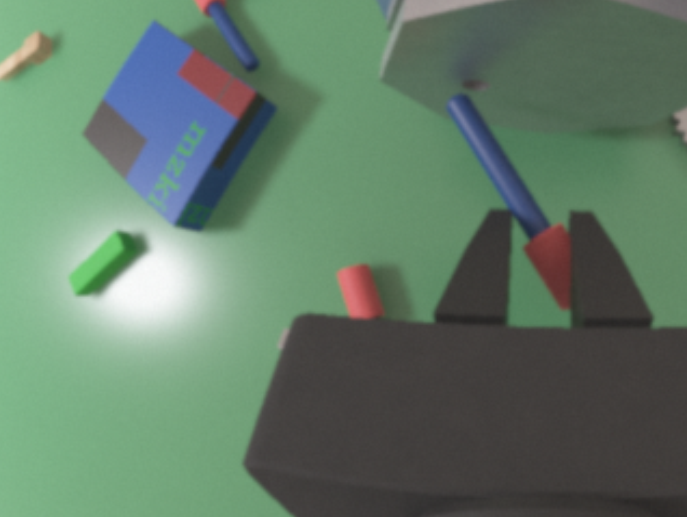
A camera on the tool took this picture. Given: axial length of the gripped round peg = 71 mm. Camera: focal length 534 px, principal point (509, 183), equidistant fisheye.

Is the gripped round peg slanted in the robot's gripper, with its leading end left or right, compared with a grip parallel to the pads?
Left
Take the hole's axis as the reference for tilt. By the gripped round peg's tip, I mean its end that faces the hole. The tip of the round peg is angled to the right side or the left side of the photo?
It is angled to the left side.
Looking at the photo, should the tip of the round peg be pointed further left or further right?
It should be pointed further right.
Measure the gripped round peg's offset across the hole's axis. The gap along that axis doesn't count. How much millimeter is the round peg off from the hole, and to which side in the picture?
6.0 mm to the left
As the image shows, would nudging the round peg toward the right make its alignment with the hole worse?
No
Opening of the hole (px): (475, 85)
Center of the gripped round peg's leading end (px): (455, 98)
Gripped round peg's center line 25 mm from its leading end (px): (497, 165)
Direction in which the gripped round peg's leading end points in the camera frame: [-0.53, -0.84, 0.15]
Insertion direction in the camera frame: [0.03, -0.98, 0.20]
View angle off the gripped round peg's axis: 71°
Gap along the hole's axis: 3.1 mm
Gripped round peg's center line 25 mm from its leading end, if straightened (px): (450, 178)
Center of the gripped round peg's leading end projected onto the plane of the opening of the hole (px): (455, 89)
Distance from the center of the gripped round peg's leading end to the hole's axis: 7.4 mm
